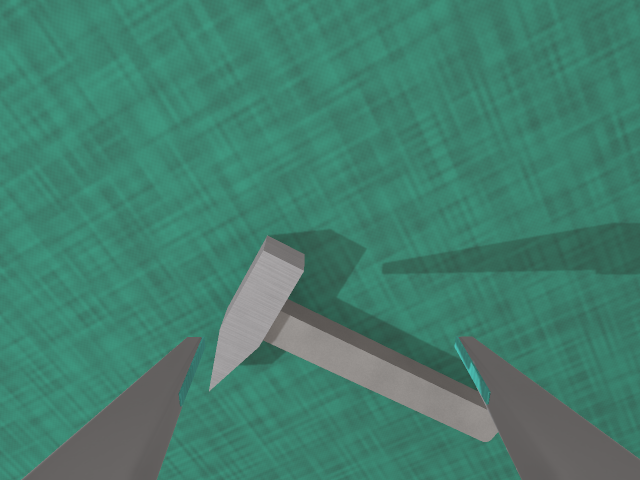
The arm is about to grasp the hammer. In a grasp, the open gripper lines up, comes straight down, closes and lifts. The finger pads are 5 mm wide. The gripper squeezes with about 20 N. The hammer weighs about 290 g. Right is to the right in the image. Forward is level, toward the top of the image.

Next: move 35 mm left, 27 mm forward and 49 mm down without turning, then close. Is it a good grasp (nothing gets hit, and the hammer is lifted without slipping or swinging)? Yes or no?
No

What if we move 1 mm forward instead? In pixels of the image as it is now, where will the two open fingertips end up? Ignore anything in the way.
[204, 339] and [455, 338]

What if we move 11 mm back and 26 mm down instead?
[218, 333] and [436, 332]

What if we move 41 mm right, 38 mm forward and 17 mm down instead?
[303, 242] and [545, 243]
